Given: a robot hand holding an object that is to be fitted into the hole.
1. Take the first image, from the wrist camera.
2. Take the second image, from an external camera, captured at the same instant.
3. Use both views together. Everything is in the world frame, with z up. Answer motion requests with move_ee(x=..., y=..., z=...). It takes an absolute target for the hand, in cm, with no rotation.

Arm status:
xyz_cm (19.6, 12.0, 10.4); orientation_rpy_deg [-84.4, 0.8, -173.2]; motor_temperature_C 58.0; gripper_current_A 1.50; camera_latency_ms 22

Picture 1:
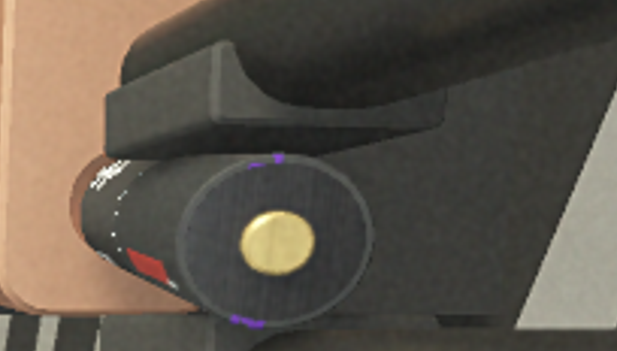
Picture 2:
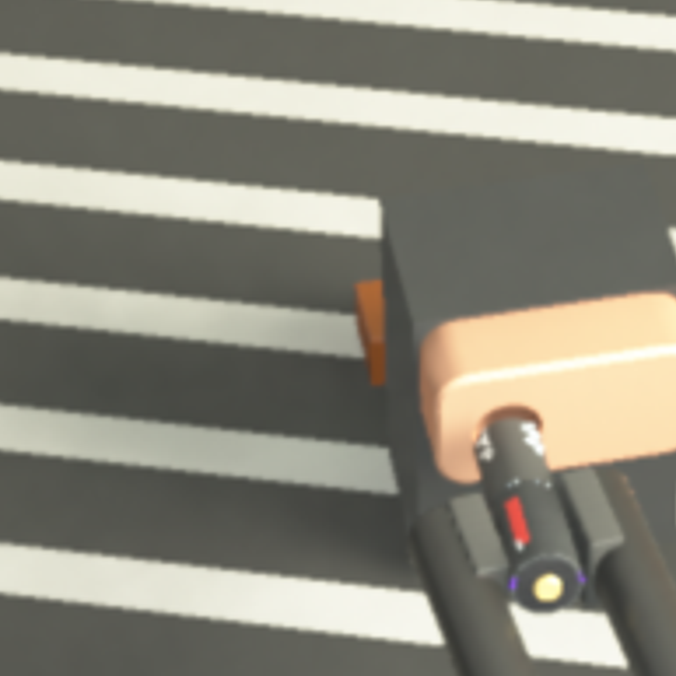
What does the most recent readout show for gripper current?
1.50 A

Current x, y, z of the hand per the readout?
(19.6, 12.0, 10.4)
